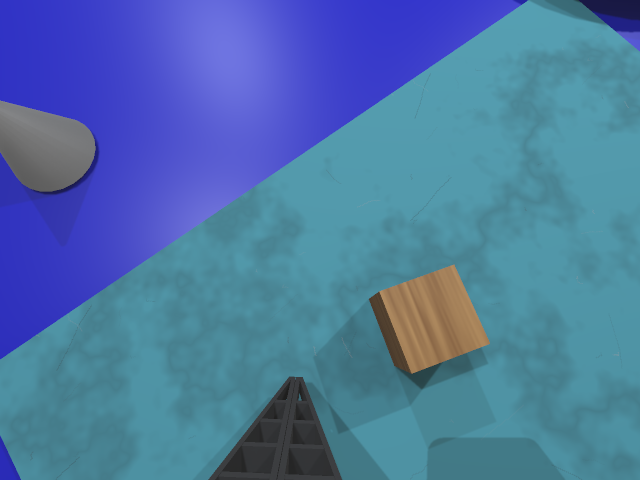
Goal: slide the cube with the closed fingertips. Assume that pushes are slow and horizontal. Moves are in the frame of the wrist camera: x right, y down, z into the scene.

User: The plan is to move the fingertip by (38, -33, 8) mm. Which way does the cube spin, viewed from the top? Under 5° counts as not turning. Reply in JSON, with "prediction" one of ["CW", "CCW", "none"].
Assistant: {"prediction": "CW"}
